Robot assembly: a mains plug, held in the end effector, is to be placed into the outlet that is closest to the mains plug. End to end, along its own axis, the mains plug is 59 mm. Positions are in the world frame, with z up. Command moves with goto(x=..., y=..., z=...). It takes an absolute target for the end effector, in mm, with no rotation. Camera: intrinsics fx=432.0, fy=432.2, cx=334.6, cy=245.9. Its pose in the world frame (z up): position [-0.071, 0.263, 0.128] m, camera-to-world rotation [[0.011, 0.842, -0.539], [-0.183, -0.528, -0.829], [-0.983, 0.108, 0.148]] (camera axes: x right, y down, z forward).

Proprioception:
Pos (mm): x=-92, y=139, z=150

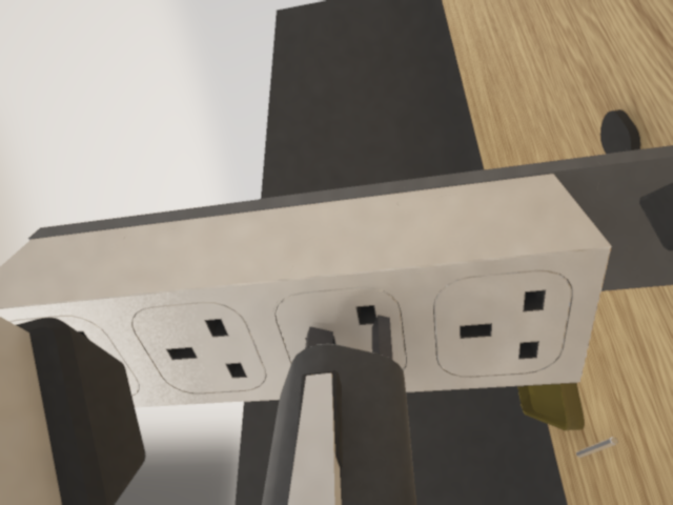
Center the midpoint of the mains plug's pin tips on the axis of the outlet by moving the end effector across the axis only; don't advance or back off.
goto(x=-91, y=136, z=150)
